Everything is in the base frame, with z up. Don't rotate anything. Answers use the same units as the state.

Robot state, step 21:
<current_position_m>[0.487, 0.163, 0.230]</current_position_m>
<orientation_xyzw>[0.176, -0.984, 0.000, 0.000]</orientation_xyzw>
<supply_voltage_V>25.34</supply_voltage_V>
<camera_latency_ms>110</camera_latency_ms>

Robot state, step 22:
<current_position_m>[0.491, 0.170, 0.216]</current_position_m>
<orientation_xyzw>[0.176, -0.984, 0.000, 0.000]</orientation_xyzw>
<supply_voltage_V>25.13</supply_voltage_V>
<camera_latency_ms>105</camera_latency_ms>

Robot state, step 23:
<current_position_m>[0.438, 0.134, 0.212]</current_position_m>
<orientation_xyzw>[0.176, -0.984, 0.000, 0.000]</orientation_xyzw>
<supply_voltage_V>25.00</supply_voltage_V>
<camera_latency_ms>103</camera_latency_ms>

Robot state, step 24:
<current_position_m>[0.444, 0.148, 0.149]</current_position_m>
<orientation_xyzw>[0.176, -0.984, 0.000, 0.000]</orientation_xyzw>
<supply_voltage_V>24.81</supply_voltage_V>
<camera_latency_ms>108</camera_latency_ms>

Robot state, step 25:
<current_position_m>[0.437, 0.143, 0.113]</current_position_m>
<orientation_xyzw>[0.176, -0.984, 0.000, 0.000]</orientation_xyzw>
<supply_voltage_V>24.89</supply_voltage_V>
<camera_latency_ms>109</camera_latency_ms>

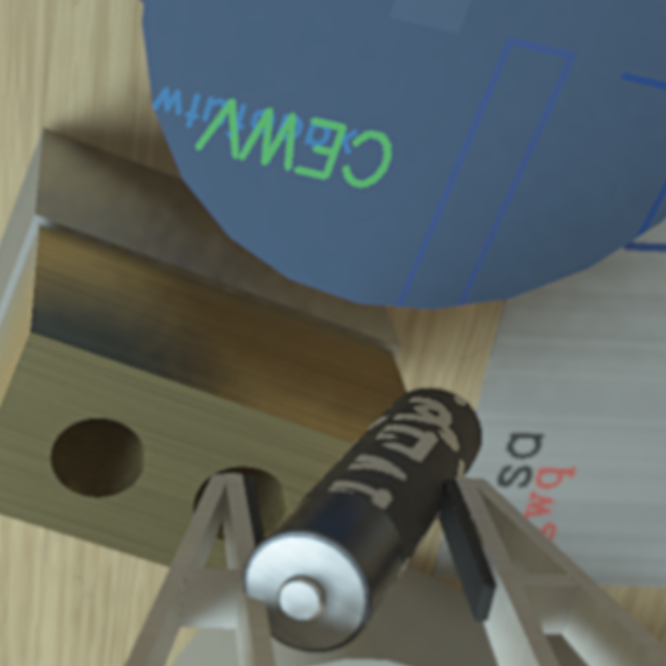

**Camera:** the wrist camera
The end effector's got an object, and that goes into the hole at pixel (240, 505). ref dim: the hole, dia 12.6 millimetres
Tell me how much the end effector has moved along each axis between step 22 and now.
[-0.054, -0.027, -0.103]
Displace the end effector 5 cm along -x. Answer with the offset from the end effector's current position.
[-0.050, 0.000, 0.000]
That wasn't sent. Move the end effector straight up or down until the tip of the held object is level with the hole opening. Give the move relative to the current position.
[0.000, 0.000, -0.026]
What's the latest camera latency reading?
109 ms
